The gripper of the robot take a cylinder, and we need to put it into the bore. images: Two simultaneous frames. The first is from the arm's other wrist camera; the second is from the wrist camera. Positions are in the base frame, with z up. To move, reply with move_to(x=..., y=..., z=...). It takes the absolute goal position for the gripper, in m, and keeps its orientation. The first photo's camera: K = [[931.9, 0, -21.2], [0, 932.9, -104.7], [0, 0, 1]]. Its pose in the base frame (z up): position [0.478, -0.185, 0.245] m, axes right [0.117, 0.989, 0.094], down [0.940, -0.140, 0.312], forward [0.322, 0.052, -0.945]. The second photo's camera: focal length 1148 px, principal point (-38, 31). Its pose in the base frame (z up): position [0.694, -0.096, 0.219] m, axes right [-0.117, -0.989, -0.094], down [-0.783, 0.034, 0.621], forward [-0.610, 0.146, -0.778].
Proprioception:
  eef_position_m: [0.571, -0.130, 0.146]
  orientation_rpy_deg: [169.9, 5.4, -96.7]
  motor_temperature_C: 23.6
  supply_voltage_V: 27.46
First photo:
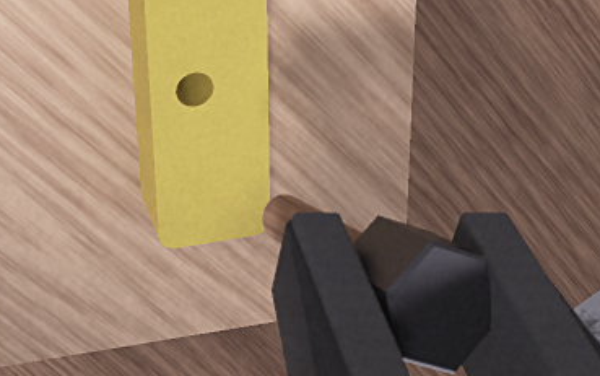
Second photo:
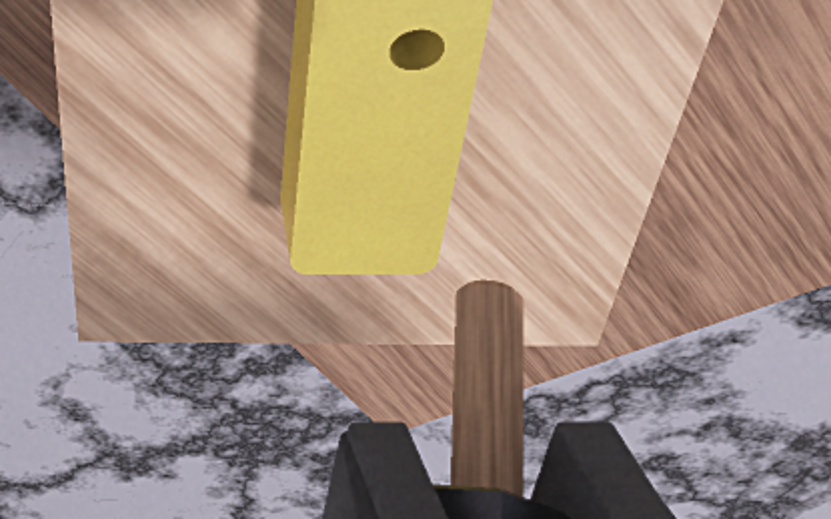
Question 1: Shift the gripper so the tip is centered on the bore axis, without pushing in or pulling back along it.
move_to(x=0.573, y=-0.130, z=0.146)
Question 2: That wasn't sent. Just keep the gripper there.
move_to(x=0.571, y=-0.130, z=0.146)
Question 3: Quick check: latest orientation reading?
[169.9, 5.4, -96.7]
